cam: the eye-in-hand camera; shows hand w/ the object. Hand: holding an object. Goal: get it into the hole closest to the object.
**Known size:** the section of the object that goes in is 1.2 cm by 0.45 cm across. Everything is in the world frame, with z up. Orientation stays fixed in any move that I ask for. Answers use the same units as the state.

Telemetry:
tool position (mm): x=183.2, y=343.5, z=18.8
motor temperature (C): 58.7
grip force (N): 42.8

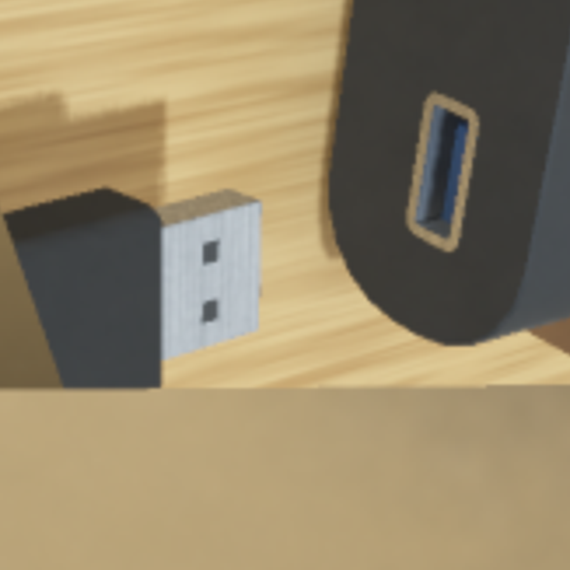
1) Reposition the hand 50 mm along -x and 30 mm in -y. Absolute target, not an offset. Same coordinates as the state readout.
x=133.2, y=313.5, z=18.8
